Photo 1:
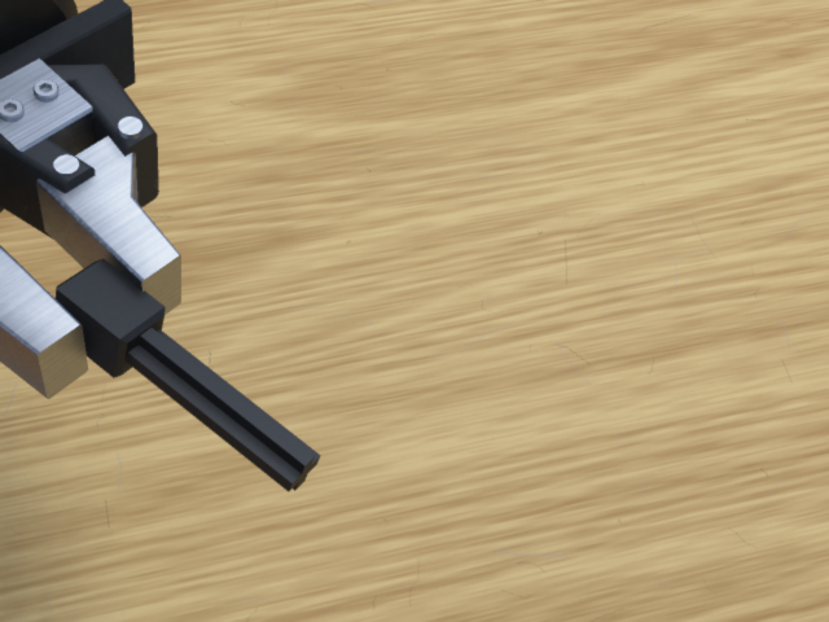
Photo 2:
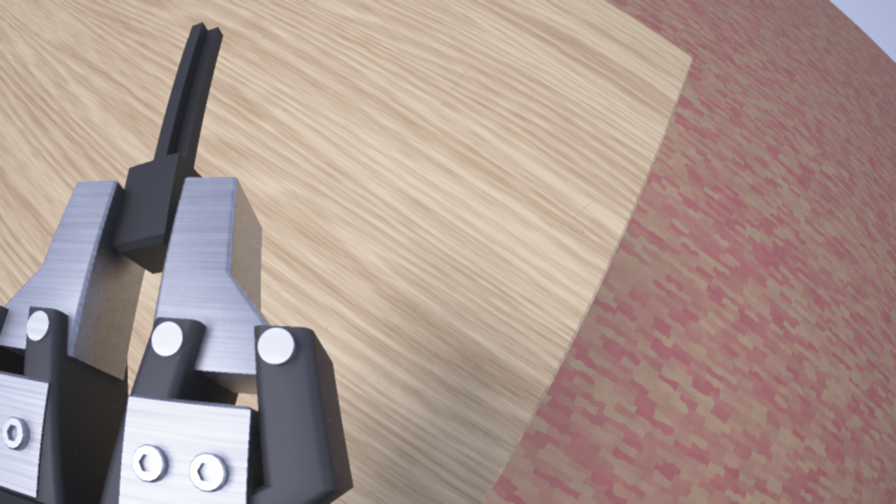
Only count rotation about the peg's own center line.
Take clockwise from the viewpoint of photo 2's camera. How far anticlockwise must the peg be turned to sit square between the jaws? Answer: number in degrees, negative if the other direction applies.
-12
